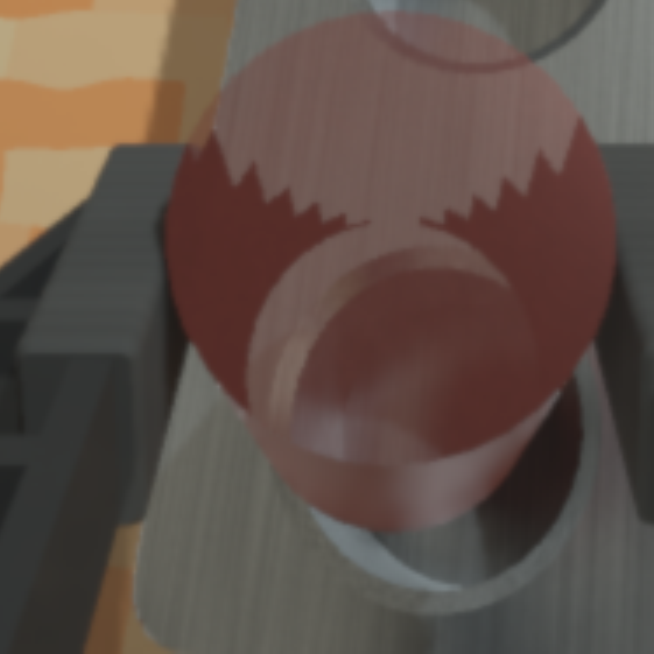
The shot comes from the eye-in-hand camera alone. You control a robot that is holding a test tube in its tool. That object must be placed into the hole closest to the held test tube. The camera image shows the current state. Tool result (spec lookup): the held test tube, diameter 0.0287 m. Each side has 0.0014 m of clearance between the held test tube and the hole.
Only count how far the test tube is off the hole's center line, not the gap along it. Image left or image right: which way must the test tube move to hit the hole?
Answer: Image right
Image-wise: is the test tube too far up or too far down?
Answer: Too far up
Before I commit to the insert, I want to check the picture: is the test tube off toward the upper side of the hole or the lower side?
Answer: It's off toward the upper side in the picture.
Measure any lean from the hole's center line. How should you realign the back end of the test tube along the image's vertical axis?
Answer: Tilt it down
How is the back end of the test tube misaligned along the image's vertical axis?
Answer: Tilted up
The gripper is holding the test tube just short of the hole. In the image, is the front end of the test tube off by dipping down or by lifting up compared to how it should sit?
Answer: down
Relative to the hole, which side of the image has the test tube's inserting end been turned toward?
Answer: Left
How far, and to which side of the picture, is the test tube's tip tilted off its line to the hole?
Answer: 12° to the left
